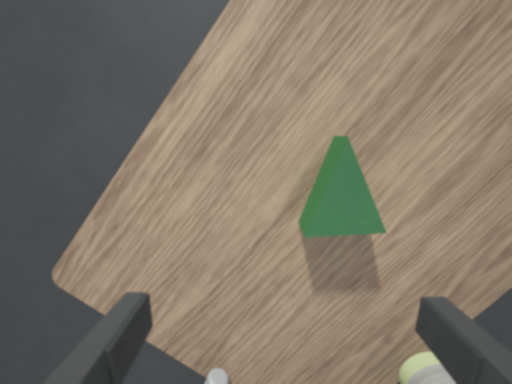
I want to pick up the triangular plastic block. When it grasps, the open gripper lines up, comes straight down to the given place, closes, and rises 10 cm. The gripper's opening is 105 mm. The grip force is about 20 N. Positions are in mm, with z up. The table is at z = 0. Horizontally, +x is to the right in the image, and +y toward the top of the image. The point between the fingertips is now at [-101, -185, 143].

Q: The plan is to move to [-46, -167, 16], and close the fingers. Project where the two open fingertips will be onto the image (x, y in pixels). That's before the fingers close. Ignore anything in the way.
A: [273, 190] and [394, 191]

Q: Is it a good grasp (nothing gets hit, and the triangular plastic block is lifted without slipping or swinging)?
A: Yes
